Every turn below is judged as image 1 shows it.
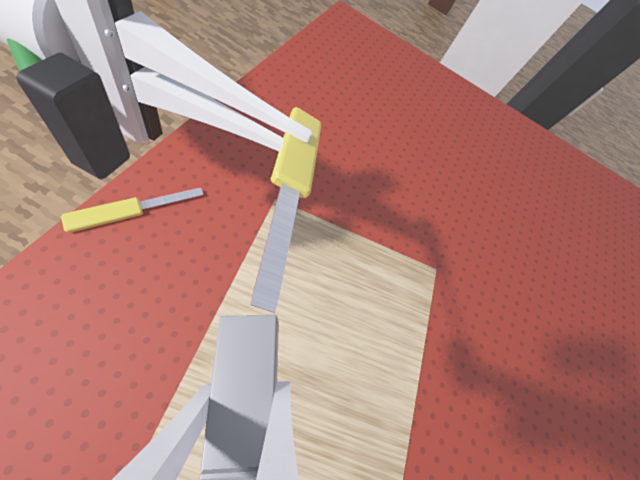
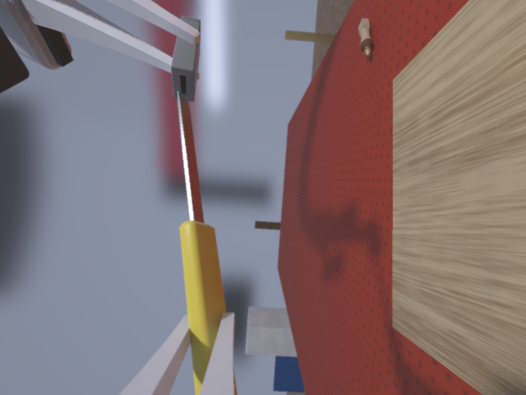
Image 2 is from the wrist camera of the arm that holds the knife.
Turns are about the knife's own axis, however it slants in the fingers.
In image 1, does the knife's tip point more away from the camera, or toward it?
Toward

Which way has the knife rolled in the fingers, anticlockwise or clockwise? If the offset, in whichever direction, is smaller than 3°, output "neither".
Clockwise

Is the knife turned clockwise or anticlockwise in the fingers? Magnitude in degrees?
15° clockwise
